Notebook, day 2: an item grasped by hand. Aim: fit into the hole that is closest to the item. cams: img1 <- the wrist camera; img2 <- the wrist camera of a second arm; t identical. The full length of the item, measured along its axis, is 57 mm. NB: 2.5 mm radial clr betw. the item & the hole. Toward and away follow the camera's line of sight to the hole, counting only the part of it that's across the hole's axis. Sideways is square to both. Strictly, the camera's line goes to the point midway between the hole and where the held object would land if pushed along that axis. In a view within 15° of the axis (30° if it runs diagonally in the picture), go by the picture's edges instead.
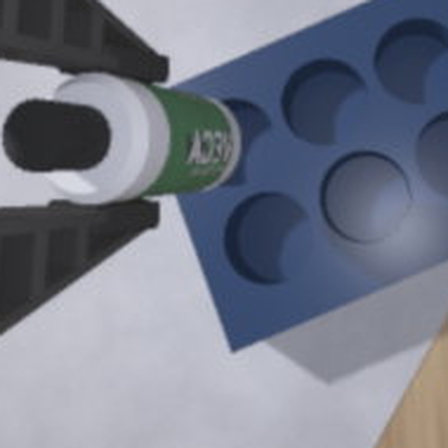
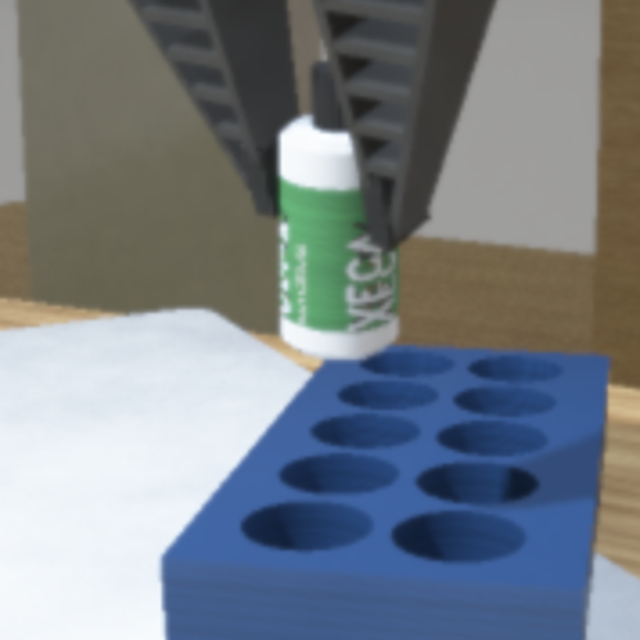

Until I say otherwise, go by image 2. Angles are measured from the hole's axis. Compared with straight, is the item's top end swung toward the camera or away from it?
The top end is swung toward the camera.
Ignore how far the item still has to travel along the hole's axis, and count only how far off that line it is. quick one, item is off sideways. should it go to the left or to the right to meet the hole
to the left
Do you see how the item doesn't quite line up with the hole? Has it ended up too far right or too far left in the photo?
It's ended up too far right.
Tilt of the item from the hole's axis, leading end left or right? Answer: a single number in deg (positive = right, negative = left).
-0.8
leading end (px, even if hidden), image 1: (200, 143)
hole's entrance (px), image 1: (231, 141)
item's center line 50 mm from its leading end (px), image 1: (64, 136)
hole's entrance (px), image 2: (306, 524)
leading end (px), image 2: (339, 339)
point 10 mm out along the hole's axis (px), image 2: (306, 481)
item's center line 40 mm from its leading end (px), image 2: (340, 152)
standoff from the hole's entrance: 41 mm
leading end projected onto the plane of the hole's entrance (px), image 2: (341, 525)
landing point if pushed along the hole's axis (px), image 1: (242, 161)
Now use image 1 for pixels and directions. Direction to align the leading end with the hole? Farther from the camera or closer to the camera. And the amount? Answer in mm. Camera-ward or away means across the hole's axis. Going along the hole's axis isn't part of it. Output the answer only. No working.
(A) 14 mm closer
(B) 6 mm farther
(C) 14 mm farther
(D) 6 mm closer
B
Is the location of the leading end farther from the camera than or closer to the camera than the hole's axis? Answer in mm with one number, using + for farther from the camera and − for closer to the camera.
-6
